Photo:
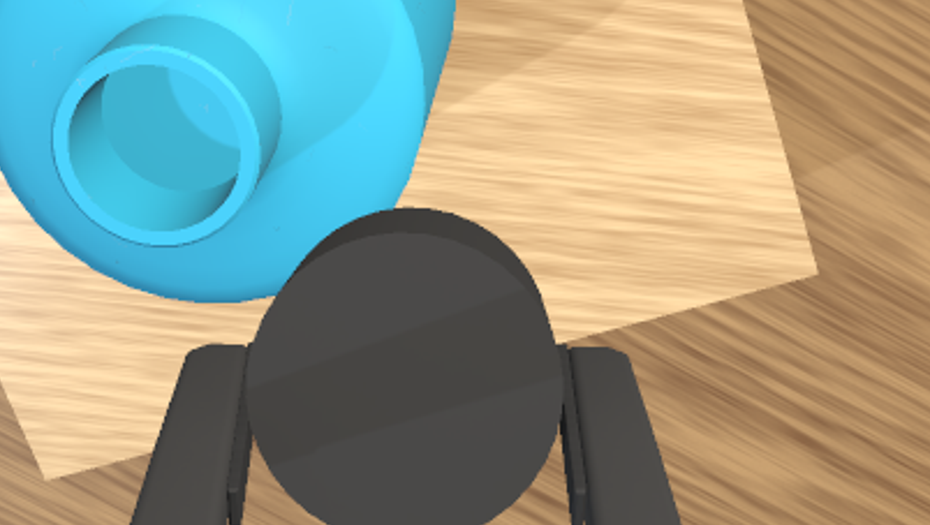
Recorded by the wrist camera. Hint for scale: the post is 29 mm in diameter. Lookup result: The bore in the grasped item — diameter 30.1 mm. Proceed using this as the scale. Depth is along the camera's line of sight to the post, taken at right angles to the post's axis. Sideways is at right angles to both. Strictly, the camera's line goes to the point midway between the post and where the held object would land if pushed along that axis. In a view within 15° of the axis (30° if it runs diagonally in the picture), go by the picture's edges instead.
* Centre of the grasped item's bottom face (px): (411, 344)
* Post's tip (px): (153, 149)
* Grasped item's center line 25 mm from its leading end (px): (404, 386)
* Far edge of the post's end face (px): (116, 234)
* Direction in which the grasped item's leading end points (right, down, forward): [0.02, -0.11, 0.99]
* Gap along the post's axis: 23 mm
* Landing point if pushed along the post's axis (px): (428, 273)
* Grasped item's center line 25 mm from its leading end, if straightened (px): (389, 440)

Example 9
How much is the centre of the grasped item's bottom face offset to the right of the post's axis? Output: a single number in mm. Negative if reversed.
41

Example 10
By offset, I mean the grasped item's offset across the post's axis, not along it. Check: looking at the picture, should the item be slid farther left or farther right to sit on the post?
Farther left

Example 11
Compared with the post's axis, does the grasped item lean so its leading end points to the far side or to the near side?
Far side

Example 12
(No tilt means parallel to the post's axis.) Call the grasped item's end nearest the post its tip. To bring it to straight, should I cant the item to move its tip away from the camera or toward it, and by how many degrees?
Tip toward the camera, 14°
